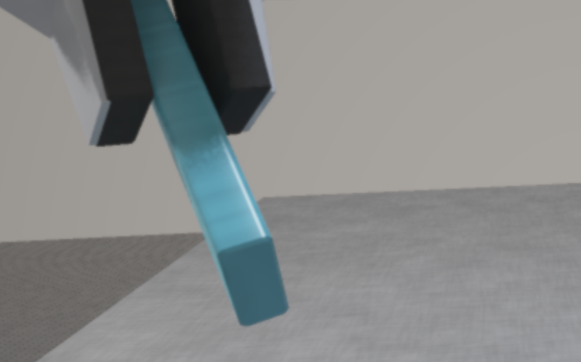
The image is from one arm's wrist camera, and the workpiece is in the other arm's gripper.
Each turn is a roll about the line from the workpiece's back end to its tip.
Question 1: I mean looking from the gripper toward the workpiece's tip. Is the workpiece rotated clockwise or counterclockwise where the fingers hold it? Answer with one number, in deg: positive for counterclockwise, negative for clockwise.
-14.9
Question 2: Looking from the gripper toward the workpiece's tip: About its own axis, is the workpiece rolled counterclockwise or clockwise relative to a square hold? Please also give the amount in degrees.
14.9° clockwise
